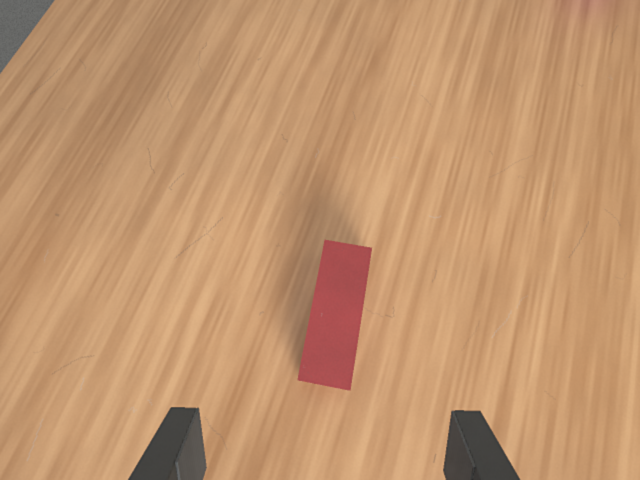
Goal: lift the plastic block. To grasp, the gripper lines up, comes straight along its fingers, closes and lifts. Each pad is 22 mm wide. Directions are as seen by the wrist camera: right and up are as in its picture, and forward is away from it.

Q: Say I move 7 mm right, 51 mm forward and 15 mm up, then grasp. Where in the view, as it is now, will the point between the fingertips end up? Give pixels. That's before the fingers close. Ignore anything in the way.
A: (341, 341)

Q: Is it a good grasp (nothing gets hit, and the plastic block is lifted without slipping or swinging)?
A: No.

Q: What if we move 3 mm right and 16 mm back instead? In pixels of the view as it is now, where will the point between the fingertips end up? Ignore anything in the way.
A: (339, 472)

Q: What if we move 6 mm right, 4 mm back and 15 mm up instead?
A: (346, 391)
